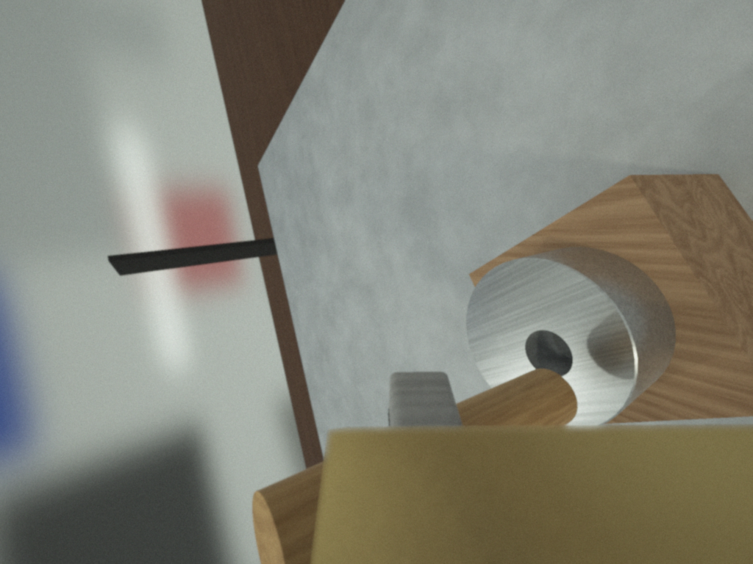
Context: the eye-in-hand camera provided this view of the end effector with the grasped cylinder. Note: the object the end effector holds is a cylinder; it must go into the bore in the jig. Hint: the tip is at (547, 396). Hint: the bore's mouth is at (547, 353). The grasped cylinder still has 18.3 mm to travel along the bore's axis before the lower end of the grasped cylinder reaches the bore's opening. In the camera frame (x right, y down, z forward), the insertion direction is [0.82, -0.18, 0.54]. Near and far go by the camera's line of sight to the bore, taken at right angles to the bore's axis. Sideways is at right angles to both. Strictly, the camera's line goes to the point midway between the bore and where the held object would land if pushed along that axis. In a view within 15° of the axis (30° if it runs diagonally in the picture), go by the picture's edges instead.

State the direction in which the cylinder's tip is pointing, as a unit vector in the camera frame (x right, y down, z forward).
[0.81, -0.09, 0.58]
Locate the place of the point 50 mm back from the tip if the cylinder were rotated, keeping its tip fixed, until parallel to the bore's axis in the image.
(424, 477)
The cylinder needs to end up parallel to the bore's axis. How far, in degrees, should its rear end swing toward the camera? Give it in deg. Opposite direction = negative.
-5
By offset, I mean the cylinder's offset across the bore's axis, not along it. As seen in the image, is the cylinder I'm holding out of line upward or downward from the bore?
downward
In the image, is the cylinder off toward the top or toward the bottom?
Bottom
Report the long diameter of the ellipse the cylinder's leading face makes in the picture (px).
65 px
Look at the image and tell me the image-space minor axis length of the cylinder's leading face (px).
47 px
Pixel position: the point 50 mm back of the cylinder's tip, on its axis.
(429, 461)
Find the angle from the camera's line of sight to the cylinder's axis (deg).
35°
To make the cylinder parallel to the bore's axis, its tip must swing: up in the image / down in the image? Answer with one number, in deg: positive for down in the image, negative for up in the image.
-3
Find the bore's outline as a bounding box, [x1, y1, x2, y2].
[525, 330, 572, 377]
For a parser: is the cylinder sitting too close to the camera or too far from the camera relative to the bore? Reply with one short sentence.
It is too close to the camera.
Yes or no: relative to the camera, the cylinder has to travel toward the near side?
No
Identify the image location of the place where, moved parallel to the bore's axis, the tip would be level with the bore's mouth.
(577, 376)
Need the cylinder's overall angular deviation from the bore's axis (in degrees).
6°
